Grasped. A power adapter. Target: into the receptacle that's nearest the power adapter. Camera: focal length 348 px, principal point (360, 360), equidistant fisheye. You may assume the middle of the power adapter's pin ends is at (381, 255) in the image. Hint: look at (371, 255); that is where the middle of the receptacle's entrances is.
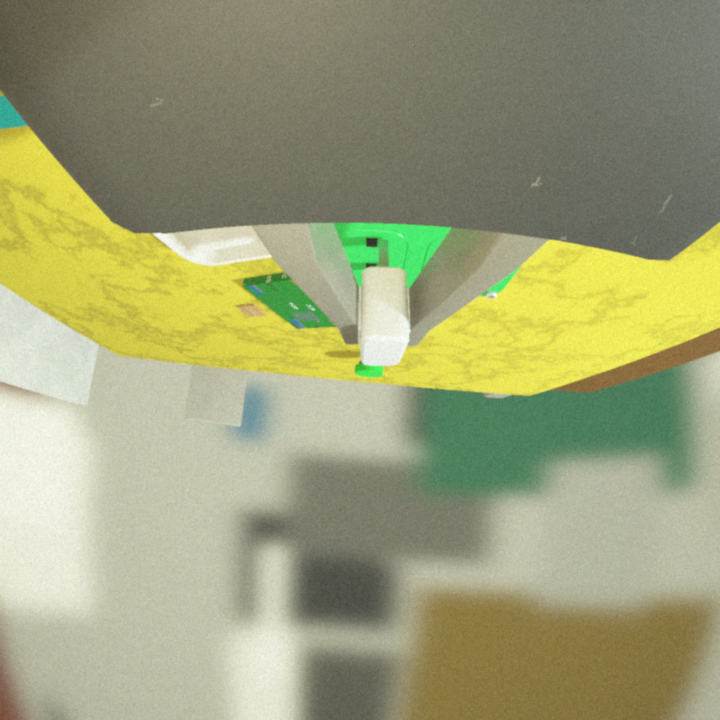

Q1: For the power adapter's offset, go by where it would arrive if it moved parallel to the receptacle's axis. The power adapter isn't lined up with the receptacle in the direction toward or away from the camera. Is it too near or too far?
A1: Too near
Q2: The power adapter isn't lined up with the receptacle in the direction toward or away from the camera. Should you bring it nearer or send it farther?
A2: Farther
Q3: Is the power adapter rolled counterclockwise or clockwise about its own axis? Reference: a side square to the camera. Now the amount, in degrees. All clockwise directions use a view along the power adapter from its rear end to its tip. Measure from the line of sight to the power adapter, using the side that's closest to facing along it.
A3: Clockwise, 4°
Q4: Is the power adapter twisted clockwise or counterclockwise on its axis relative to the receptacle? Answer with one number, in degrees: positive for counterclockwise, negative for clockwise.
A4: -1
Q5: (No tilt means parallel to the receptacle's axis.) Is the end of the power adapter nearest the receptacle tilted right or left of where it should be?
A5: left
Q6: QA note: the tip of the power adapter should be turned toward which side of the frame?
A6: Right
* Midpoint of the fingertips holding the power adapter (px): (381, 325)
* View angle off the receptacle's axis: 58°
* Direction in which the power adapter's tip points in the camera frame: [0.02, -0.97, 0.26]
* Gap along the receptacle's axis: 1.3 mm
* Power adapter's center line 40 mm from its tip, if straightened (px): (377, 336)
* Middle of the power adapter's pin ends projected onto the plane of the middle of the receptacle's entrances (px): (381, 253)
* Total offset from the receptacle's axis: 5.5 mm
